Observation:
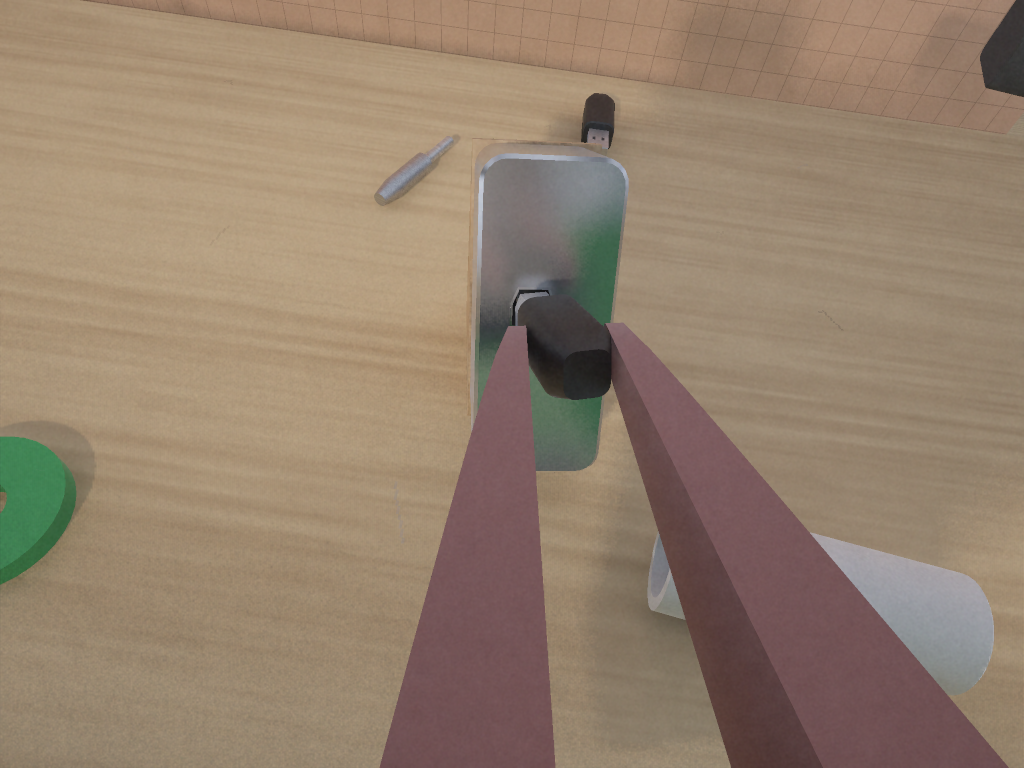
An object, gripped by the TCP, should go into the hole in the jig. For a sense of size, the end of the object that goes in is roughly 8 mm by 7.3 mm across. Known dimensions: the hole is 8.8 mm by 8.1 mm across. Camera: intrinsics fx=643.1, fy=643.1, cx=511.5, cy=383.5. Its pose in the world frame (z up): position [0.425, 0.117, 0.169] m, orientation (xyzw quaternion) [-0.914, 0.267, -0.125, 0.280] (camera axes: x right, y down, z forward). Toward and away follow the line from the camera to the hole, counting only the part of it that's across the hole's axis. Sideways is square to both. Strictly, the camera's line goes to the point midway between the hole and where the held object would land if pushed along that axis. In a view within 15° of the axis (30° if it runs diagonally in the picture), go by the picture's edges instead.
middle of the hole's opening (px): (532, 307)
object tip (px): (533, 309)
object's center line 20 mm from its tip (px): (558, 340)
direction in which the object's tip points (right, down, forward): [-0.21, -0.39, 0.89]
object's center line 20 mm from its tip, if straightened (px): (544, 341)
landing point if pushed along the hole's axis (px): (532, 308)
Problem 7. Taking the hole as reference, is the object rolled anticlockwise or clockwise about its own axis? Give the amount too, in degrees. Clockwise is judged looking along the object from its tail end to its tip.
5° anticlockwise
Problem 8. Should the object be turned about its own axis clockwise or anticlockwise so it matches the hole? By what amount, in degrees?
5° clockwise
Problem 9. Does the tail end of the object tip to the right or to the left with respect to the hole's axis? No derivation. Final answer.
right
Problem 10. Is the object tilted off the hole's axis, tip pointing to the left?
yes
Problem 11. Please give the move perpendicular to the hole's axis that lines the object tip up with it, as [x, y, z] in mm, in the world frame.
[0.0, 0.0, 0.1]
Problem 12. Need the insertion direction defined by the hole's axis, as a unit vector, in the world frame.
[0.45, 0.73, -0.51]
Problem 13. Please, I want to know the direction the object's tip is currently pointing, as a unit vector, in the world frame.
[0.33, 0.79, -0.51]
